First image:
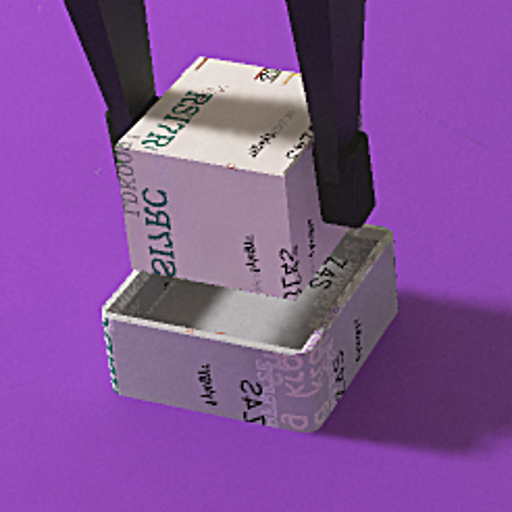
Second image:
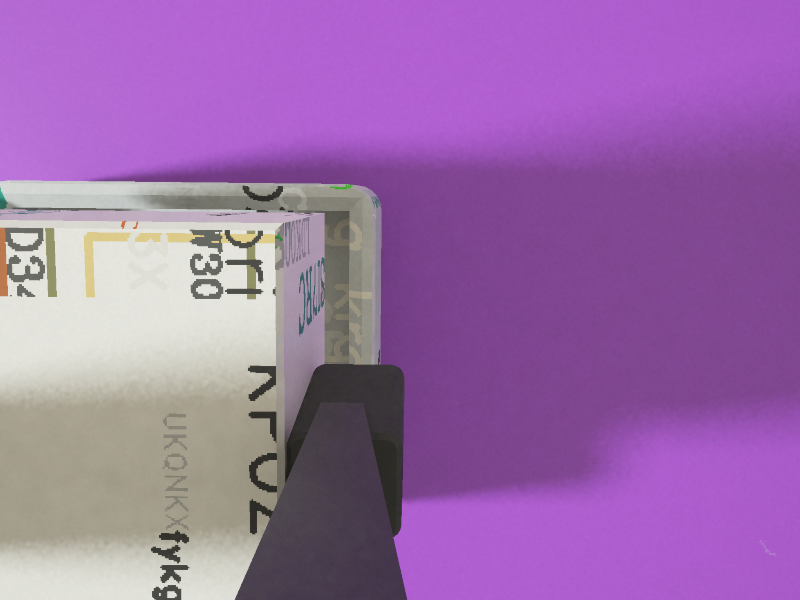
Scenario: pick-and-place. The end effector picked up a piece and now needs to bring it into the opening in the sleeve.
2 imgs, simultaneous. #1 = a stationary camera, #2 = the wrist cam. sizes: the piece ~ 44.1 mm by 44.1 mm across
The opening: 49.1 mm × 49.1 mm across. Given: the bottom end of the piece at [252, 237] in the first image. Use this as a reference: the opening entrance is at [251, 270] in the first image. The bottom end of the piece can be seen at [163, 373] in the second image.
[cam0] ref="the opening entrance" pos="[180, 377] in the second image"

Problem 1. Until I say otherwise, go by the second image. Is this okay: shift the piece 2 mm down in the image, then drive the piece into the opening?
Yes. It's already straight, so go ahead.
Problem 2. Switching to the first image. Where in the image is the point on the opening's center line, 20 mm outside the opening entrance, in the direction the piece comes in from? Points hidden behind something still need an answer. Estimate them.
[244, 204]
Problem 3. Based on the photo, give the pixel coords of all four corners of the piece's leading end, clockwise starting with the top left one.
[213, 178], [364, 206], [295, 300], [135, 269]
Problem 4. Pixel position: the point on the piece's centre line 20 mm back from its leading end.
[245, 170]
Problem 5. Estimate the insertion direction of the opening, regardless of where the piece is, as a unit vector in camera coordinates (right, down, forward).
[-0.01, 0.85, 0.52]
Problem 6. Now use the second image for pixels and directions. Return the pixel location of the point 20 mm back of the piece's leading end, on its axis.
[111, 411]
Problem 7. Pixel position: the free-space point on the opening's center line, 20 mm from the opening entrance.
[136, 413]
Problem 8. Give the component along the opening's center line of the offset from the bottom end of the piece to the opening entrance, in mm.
8
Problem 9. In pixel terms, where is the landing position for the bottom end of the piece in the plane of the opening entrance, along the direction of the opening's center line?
[180, 361]
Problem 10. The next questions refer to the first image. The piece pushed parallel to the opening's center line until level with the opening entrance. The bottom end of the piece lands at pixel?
[255, 264]
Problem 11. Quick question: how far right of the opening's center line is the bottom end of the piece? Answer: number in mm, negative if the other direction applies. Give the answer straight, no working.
1
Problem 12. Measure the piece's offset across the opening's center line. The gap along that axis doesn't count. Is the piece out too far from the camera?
Yes
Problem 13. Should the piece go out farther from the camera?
No
